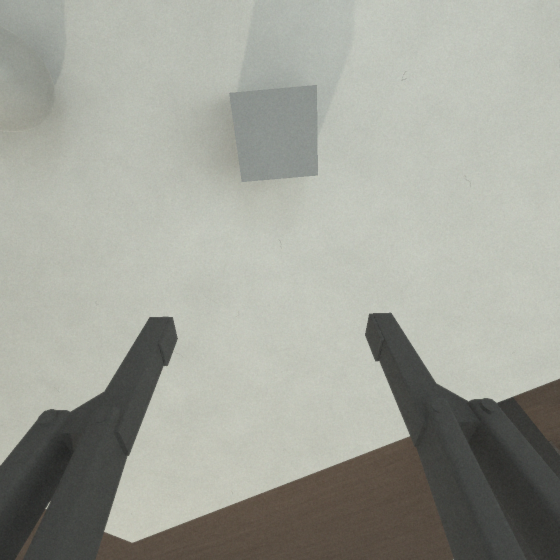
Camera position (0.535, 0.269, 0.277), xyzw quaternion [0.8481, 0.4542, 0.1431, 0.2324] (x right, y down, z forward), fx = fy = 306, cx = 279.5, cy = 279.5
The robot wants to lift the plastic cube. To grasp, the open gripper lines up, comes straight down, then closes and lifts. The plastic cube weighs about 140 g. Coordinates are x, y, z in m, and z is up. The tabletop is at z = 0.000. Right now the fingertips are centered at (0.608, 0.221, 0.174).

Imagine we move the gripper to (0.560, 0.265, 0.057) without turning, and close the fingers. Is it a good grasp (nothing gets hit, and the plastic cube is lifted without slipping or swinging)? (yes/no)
no

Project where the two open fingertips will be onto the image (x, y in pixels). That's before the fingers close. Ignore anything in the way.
(220, 132) and (347, 132)
